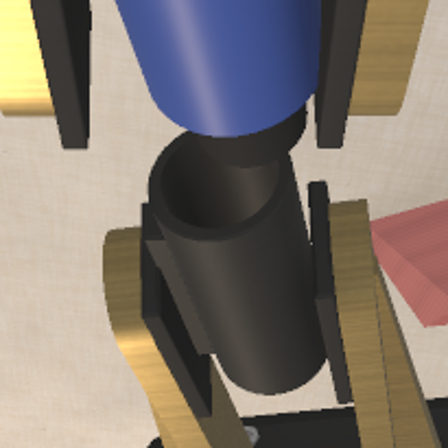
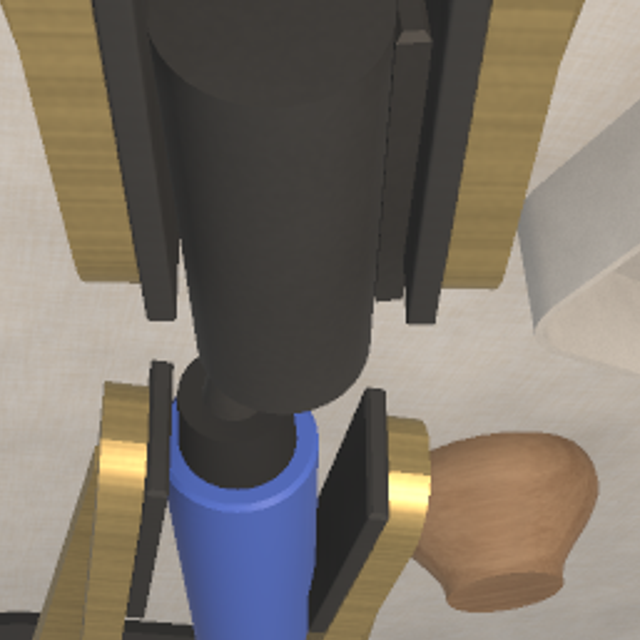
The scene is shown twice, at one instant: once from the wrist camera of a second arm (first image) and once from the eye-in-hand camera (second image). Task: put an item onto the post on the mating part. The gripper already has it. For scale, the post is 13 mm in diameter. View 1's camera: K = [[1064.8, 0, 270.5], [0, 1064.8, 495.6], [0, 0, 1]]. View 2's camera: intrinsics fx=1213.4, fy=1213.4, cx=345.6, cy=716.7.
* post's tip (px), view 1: (260, 153)
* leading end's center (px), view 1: (219, 177)
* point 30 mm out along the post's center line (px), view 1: (295, 292)
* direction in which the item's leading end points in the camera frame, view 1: [-0.16, -0.36, -0.92]
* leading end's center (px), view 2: (283, 339)
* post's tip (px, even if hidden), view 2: (231, 361)
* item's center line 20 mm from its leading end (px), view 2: (278, 194)
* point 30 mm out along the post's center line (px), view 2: (210, 122)
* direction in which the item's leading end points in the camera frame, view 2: [-0.03, 0.29, 0.96]
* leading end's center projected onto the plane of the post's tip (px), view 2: (284, 360)
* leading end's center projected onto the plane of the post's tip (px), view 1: (213, 158)

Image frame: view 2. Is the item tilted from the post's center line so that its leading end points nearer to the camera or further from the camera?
further

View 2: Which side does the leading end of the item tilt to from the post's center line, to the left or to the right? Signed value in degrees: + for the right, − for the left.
1
